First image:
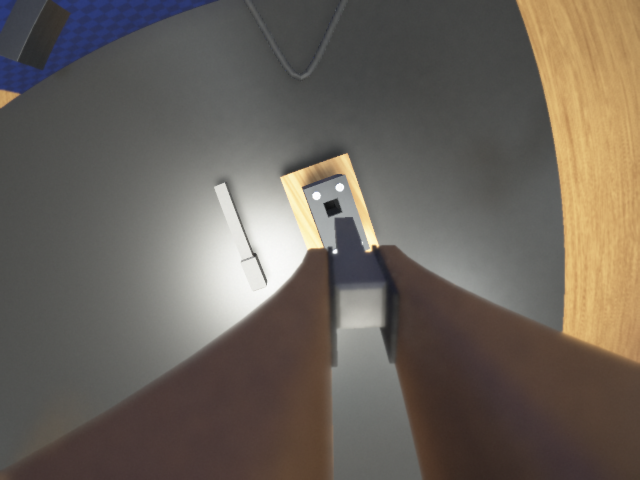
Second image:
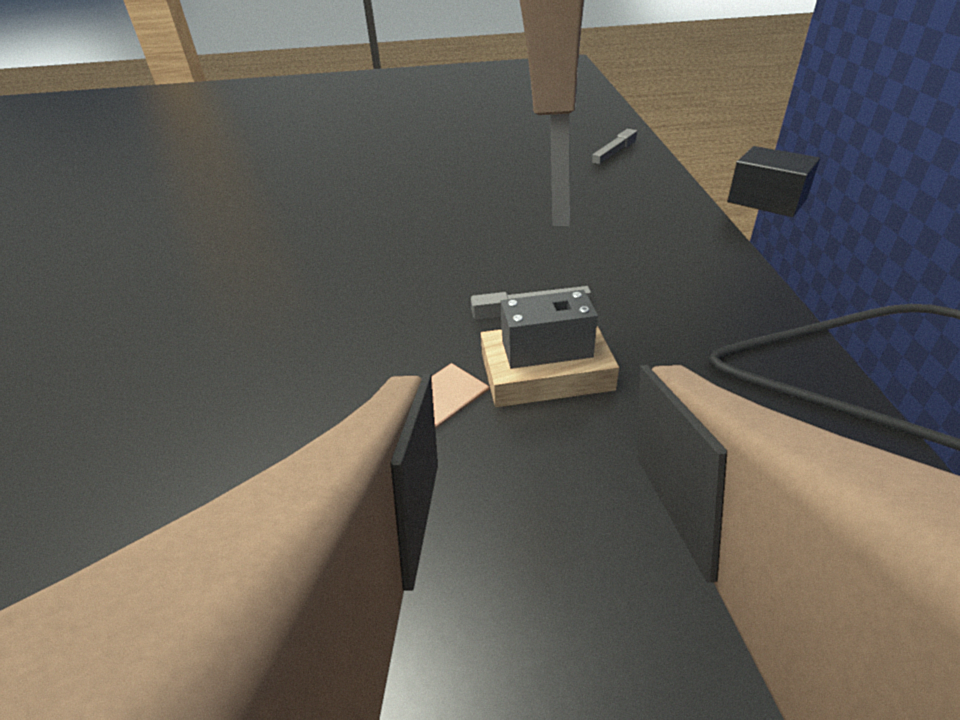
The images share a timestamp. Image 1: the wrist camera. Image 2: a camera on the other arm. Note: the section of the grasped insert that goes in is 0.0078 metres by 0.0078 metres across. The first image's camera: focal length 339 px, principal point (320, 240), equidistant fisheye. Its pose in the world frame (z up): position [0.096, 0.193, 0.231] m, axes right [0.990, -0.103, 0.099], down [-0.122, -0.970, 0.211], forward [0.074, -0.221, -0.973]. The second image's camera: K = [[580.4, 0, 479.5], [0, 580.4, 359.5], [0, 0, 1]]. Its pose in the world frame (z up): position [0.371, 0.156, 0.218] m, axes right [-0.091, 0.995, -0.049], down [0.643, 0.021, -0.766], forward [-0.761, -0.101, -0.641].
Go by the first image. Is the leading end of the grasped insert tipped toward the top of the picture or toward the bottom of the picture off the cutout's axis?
up
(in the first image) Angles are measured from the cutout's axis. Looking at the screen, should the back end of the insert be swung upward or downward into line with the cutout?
upward
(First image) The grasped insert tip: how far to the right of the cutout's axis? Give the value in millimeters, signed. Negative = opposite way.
-2
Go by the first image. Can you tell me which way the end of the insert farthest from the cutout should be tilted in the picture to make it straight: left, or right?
Right
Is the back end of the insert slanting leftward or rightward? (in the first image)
It slants leftward.
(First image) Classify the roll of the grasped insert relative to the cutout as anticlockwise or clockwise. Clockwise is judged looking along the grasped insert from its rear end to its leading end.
clockwise
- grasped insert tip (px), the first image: (343, 226)
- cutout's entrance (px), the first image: (332, 207)
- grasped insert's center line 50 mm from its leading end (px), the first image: (352, 266)
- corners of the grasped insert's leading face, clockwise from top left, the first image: (334, 217), (352, 216), (353, 234), (334, 235)
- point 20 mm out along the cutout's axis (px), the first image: (338, 212)
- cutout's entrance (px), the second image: (562, 305)
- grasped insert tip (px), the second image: (561, 223)
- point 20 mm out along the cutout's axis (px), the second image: (564, 272)
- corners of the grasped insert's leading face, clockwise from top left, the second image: (553, 220), (569, 220), (569, 226), (552, 226)
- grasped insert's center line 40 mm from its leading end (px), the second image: (560, 134)
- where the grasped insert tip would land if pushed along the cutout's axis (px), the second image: (557, 303)
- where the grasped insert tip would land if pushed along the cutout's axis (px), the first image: (330, 212)
